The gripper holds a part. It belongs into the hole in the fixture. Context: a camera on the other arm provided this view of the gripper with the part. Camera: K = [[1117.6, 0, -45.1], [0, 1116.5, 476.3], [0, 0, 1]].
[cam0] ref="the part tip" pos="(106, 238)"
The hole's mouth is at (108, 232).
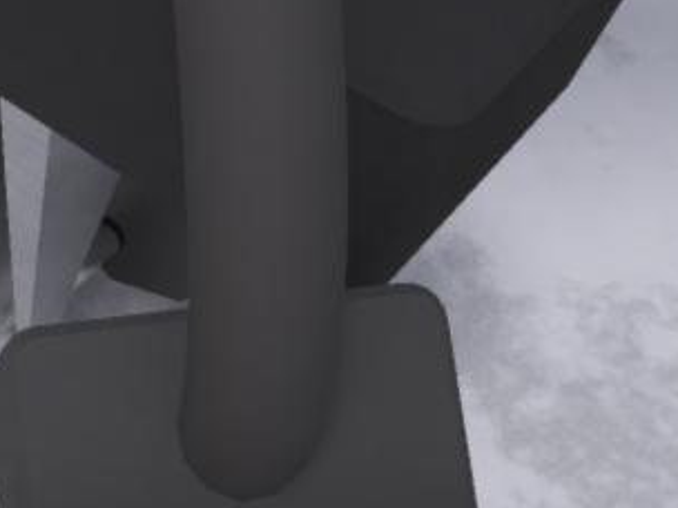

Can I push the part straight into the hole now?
Yes. It's lined up and straight, so push it straight in.
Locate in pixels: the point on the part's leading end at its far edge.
(99, 244)
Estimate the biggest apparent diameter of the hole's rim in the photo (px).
42 px
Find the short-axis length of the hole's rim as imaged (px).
25 px
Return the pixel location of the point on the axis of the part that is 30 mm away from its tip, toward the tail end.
(20, 316)
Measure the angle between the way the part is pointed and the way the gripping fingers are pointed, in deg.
90.0°
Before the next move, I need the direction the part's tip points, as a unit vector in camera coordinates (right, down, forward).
[0.67, -0.64, 0.37]
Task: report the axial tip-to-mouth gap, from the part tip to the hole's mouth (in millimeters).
1.5 mm
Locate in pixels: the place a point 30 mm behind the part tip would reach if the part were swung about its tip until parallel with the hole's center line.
(20, 316)
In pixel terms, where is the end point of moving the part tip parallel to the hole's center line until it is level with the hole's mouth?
(110, 234)
